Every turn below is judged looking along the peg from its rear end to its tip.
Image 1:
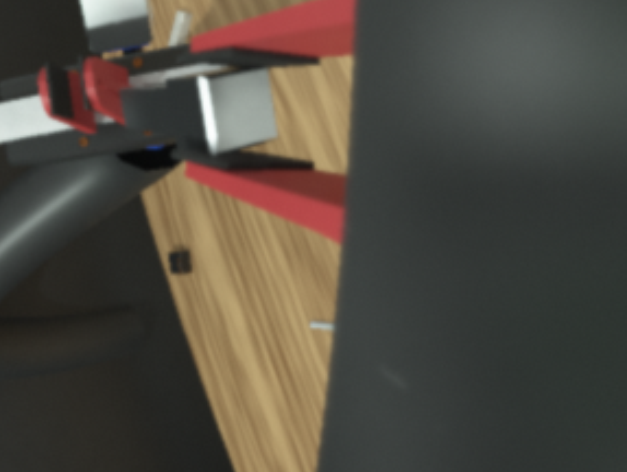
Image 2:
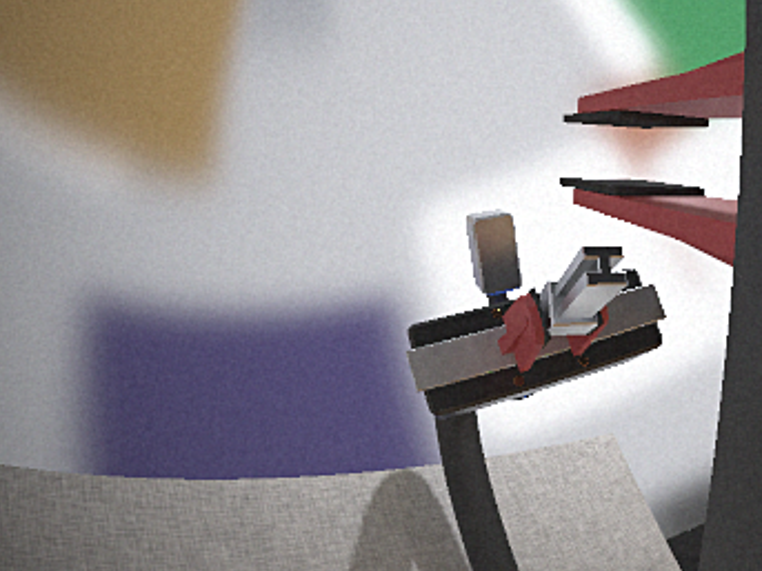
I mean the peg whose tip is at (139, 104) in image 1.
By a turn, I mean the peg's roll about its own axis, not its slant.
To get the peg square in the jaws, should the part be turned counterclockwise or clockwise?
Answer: clockwise
